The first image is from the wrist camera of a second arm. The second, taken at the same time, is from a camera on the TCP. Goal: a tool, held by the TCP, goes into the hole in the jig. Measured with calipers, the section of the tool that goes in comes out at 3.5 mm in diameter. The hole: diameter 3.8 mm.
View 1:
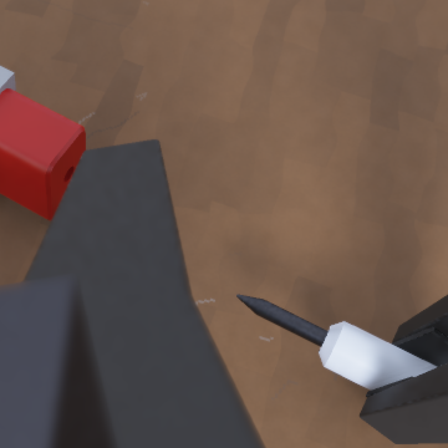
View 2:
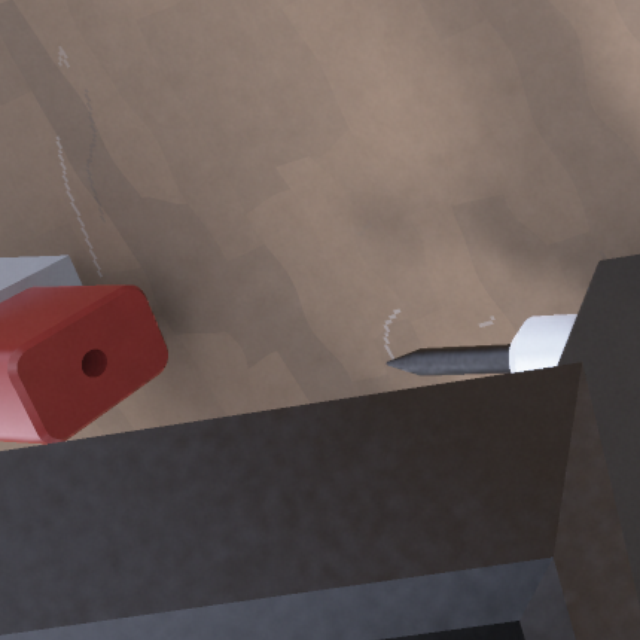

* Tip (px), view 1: (236, 295)
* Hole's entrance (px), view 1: (69, 174)
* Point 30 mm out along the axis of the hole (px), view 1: (192, 240)
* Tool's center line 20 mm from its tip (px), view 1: (328, 340)
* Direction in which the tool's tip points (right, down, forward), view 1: [-0.88, -0.41, 0.22]
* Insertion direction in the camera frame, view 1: [-0.86, -0.44, 0.25]
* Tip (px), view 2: (387, 363)
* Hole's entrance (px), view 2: (94, 363)
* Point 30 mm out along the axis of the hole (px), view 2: (270, 366)
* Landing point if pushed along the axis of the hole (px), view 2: (137, 359)
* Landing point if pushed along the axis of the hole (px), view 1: (61, 199)
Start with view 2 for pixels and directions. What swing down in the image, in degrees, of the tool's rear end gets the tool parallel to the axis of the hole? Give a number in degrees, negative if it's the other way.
3
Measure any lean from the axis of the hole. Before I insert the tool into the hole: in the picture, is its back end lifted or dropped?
Lifted
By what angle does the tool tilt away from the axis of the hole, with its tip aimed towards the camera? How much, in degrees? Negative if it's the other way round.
-1
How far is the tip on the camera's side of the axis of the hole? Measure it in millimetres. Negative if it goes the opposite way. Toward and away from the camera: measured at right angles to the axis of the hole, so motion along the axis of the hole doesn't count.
-6.6
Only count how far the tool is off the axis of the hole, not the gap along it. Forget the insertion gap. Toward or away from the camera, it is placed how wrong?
Too far away from the camera
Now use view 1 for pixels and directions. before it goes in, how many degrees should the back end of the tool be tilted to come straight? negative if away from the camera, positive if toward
+2°
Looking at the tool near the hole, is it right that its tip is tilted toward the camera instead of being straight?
Yes
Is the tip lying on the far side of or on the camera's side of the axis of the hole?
Far side
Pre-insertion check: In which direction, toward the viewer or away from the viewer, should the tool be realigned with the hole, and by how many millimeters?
Toward the viewer, 3.8 mm
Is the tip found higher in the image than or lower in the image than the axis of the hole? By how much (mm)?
5.4 mm lower
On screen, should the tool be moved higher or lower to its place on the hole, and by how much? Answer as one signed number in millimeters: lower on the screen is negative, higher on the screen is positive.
+5.4 mm
